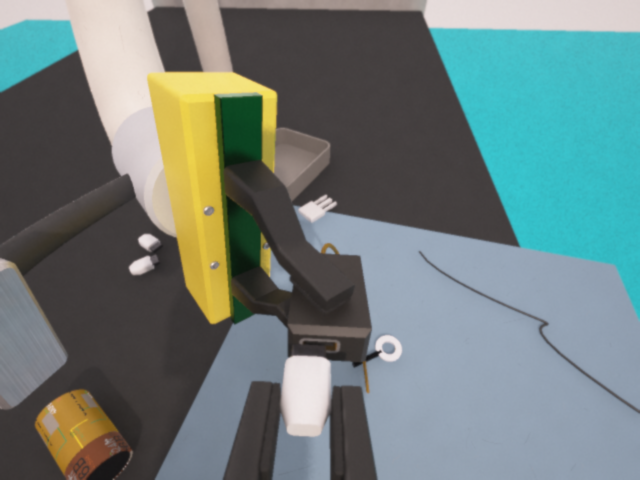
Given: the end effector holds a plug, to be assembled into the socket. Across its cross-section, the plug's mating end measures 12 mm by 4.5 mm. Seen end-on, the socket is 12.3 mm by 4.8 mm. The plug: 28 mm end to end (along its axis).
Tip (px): [308, 348]
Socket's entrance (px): [319, 345]
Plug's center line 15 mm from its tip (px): [306, 387]
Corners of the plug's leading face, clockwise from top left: [292, 343], [326, 345], [325, 353], [292, 351]
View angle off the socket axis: 51°
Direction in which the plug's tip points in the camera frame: [0.02, -0.52, 0.85]
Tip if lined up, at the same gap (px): [319, 346]
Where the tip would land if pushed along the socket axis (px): [308, 348]

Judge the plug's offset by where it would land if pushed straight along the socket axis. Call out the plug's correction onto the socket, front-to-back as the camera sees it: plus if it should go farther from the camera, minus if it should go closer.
-1 mm

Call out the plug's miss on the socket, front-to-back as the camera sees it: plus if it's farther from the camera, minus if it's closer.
+1 mm

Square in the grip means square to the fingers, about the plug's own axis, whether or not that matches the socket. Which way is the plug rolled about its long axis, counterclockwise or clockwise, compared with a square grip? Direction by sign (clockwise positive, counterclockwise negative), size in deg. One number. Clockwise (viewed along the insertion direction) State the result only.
0

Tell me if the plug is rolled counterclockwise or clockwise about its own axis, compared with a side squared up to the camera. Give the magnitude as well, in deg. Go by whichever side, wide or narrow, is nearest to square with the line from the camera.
0°
